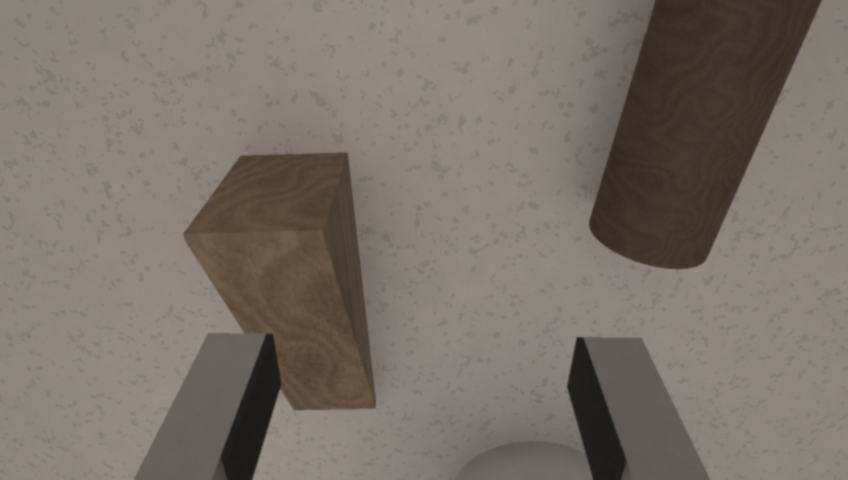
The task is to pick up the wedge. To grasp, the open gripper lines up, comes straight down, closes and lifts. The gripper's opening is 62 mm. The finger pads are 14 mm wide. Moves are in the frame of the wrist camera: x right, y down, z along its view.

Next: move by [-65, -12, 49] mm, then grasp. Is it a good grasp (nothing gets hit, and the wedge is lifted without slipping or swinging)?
No.

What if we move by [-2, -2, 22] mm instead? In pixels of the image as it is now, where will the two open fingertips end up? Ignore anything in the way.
[293, 333] and [540, 335]

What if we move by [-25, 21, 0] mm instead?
[160, 457] and [453, 461]

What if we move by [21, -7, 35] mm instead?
[388, 306] and [614, 308]

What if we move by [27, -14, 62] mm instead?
[410, 273] and [602, 275]

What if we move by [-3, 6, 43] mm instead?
[305, 346] and [520, 348]

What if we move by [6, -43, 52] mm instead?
[341, 181] and [544, 183]
